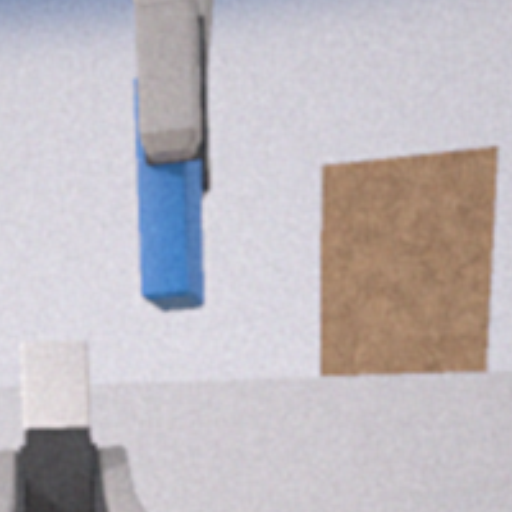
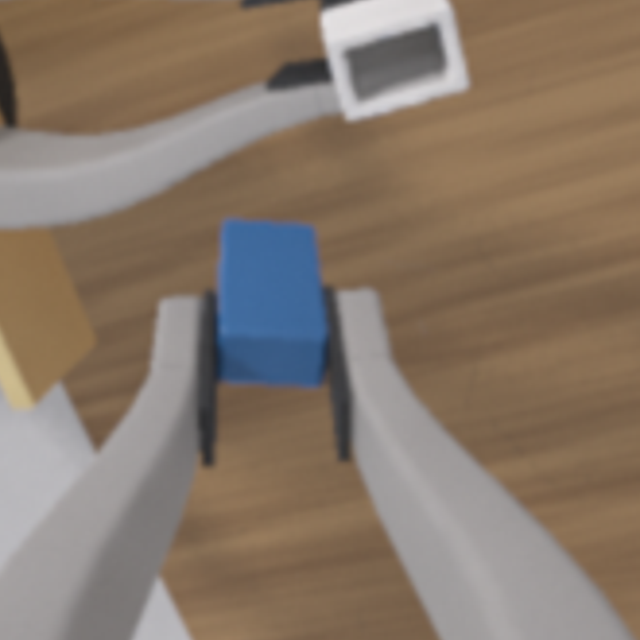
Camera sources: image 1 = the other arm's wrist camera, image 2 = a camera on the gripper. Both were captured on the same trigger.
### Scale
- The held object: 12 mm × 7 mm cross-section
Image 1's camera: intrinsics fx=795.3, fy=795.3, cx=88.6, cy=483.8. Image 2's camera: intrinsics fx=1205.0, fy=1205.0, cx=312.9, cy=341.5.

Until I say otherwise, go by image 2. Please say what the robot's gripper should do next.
Twist the held object 21° counterclockwise, as seen from its tail end. Move the held object 19.1 mm right and 20.7 mm closer to the camera. Then guide it straight in.
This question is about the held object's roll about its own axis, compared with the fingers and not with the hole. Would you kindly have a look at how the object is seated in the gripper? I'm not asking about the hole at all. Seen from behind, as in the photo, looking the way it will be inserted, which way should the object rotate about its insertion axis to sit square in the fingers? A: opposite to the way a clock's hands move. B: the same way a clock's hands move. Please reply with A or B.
A
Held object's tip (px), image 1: (174,304)
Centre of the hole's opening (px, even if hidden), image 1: (54,345)
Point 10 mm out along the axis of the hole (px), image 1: (52,286)
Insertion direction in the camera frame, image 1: [0.03, 1.00, 0.06]
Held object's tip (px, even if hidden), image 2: (267,244)
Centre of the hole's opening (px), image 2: (397,65)
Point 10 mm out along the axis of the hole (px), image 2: (405,90)
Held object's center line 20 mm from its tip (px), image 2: (270,315)
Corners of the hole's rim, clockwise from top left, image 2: (342,51), (439,22), (452,79), (357,106)
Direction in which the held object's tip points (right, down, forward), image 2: [-0.05, -0.48, 0.88]
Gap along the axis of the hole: 2.9 mm
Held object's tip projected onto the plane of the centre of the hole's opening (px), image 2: (267,235)
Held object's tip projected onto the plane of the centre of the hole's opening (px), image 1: (174,325)
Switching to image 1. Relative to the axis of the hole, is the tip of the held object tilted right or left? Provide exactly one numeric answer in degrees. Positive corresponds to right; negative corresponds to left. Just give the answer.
0
